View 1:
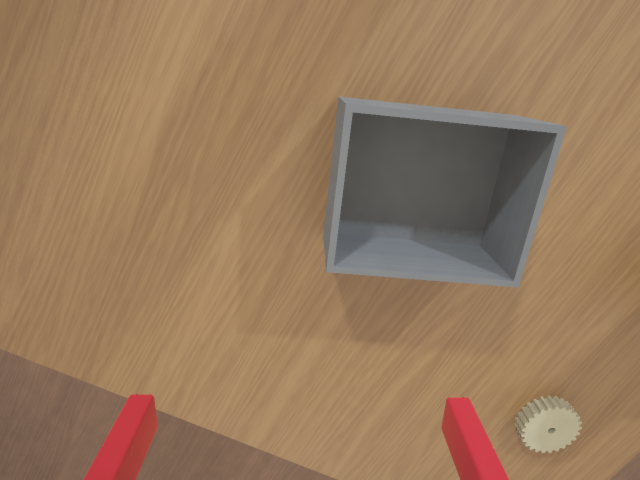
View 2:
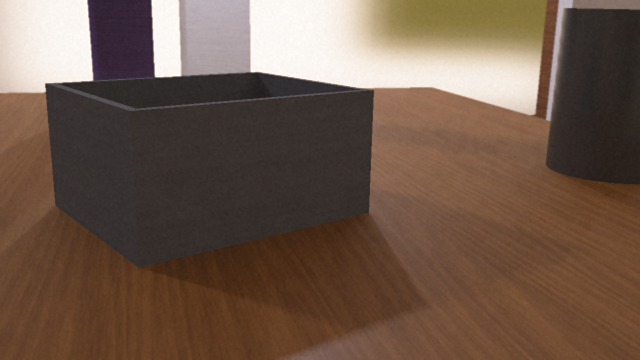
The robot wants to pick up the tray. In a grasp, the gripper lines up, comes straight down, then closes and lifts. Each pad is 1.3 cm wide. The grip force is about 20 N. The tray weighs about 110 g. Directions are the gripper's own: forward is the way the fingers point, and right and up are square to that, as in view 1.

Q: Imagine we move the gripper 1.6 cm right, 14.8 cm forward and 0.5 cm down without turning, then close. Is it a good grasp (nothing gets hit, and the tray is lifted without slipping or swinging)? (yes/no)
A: yes
